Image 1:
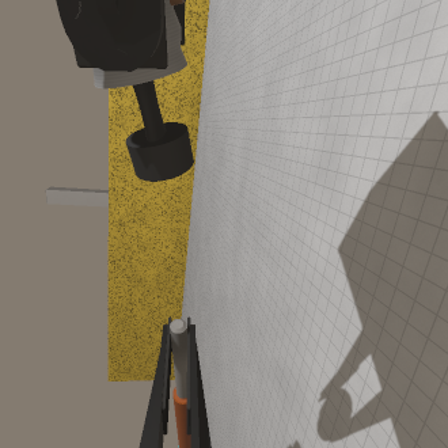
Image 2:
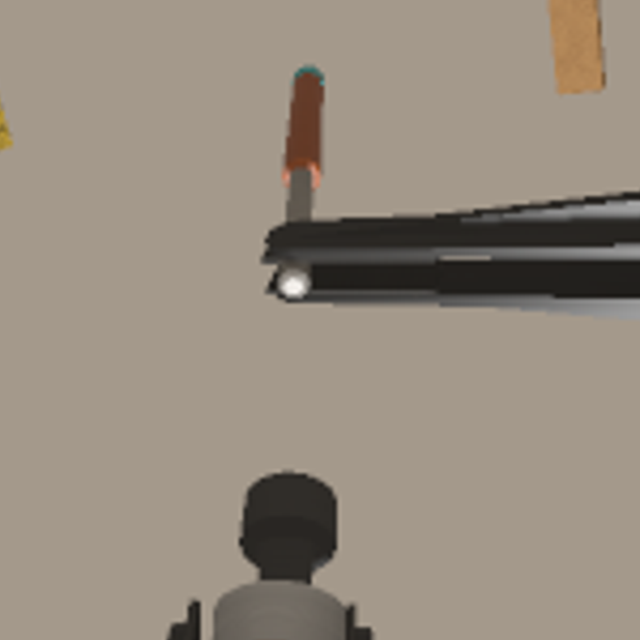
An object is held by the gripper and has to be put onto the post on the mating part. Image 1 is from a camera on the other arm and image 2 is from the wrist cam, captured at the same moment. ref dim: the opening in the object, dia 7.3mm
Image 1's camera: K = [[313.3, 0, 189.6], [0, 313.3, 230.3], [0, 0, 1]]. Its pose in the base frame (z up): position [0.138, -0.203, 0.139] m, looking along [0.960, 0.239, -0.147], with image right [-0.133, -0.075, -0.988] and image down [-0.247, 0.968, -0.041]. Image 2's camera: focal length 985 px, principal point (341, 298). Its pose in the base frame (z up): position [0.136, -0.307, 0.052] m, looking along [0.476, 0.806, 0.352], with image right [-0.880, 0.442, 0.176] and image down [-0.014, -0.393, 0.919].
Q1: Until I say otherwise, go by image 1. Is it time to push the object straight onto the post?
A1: Not yet. Swing the object's back end 9° to the right and 4° toward the viewer, pivoting on its leading end. Shift the object 0.6 mm to the right and 2.1 mm away from the viewer. Then guide it straight on.
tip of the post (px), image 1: (178, 324)
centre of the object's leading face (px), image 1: (164, 167)
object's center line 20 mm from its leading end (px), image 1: (142, 80)
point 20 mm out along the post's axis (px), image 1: (176, 291)
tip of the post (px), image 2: (293, 286)
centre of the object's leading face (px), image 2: (291, 501)
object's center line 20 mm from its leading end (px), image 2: (282, 613)
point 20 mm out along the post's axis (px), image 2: (290, 333)
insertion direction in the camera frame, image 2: [-0.01, -0.49, 0.87]
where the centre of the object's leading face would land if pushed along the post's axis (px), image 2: (303, 287)
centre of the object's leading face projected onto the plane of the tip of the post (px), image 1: (176, 328)
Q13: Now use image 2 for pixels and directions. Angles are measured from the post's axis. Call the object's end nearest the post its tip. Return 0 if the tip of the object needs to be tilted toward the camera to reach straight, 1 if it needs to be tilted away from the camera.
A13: 1
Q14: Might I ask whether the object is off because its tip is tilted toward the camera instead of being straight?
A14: Yes
